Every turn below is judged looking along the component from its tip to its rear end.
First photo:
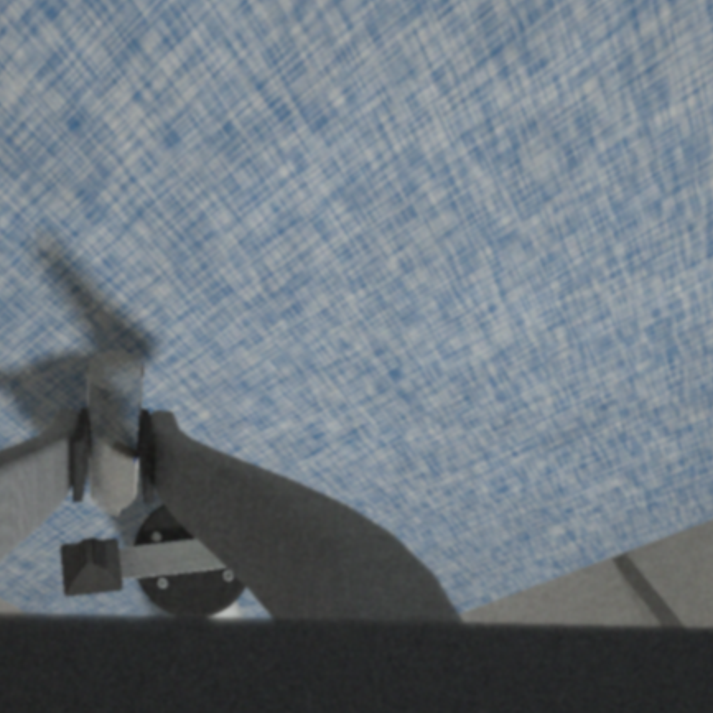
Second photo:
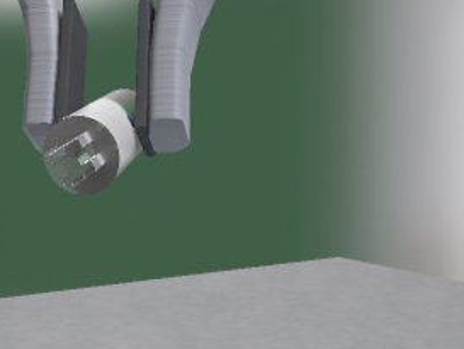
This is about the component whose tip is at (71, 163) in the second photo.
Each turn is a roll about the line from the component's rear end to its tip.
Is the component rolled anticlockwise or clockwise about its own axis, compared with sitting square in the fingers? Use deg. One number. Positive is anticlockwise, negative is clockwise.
+28
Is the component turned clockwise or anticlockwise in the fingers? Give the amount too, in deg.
anticlockwise, 28°
